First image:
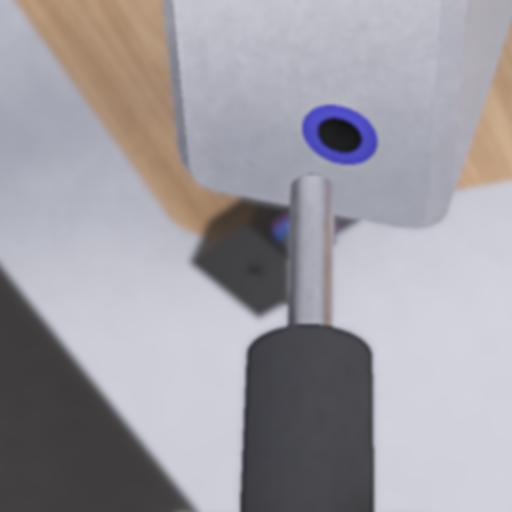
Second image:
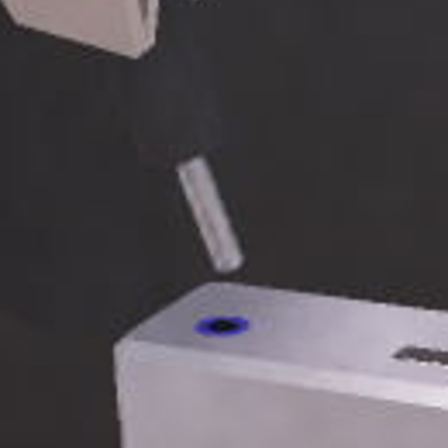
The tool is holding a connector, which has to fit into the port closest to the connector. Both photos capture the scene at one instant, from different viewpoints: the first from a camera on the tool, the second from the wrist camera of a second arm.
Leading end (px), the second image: (230, 265)
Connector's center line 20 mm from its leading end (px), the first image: (309, 378)
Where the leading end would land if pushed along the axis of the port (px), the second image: (235, 328)
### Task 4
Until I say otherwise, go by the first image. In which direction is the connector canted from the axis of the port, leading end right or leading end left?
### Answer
Left
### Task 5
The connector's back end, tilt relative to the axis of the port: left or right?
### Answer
Right
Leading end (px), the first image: (312, 183)
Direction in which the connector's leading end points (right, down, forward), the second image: [0.27, 0.76, 0.60]
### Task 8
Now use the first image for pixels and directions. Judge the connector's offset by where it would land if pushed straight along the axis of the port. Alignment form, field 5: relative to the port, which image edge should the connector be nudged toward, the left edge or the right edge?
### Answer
Right edge
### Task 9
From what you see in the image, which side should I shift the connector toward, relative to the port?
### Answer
The right
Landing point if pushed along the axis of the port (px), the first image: (338, 120)
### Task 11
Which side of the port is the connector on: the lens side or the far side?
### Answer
the lens side
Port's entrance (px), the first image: (339, 135)
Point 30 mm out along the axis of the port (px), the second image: (206, 104)
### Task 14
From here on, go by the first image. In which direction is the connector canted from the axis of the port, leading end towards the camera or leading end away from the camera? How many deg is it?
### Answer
4 deg towards
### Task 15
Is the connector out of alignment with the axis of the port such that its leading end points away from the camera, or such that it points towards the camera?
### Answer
Towards
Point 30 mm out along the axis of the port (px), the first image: (239, 374)
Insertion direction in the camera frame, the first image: [0.29, -0.71, 0.65]
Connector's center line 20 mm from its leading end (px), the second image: (178, 131)
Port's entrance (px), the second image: (222, 326)
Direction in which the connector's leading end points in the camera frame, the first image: [0.01, -0.83, 0.55]
